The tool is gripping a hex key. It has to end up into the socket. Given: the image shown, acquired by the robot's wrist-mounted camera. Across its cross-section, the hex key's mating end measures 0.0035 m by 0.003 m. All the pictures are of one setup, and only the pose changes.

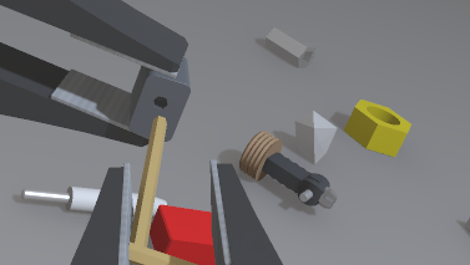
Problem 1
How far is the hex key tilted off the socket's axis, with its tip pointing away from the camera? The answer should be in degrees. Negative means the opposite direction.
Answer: 1
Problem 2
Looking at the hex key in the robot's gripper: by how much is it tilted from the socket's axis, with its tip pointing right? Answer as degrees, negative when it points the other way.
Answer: 6
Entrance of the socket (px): [160, 102]

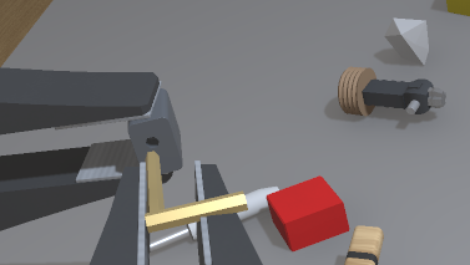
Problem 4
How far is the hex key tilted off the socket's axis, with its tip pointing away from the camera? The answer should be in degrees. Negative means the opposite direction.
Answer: 21
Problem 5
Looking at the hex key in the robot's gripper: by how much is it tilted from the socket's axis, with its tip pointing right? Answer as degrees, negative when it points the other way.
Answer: -1
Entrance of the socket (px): [152, 142]
